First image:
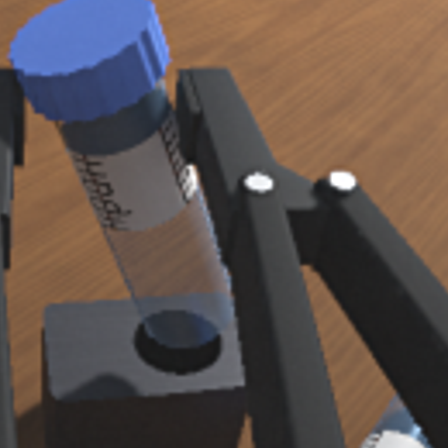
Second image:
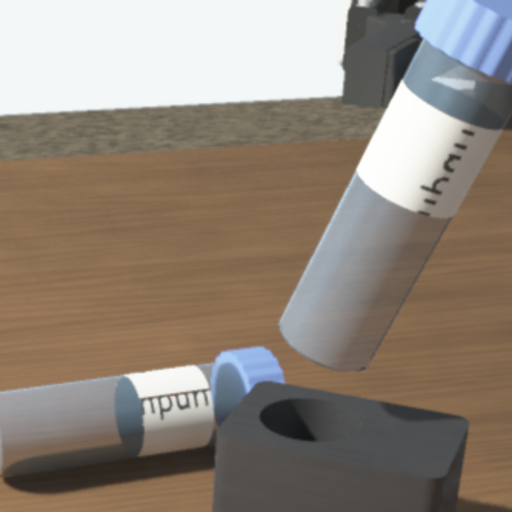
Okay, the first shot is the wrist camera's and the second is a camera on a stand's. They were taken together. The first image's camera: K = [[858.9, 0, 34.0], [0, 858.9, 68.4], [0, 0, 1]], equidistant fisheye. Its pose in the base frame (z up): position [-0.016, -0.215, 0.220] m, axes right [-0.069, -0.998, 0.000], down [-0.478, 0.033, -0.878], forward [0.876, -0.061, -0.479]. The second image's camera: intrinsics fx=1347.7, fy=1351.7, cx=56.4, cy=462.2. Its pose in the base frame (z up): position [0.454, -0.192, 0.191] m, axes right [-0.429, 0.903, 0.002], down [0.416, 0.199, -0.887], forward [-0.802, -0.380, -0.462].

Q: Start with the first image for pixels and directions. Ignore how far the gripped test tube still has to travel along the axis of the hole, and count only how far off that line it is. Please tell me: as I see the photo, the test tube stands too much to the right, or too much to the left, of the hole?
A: Too much to the right
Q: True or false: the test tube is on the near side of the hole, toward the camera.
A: True
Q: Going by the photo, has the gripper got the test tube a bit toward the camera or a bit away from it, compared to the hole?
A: A bit toward the camera, 6 mm.
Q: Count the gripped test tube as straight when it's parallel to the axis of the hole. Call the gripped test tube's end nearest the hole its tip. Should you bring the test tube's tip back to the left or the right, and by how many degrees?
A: The left, 19°
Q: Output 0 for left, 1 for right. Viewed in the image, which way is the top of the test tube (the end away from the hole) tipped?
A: 0
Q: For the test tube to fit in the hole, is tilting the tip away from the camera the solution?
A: No
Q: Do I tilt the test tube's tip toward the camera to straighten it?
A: Yes.
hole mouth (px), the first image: [178, 341]
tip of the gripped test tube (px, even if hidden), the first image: [190, 312]
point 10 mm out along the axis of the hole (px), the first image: [182, 316]
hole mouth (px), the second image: [309, 419]
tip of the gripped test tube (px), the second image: [322, 345]
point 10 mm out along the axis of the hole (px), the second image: [313, 383]
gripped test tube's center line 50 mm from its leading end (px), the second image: [417, 169]
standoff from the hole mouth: 18 mm
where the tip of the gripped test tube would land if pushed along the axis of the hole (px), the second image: [316, 409]
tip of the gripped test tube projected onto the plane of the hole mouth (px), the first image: [182, 357]
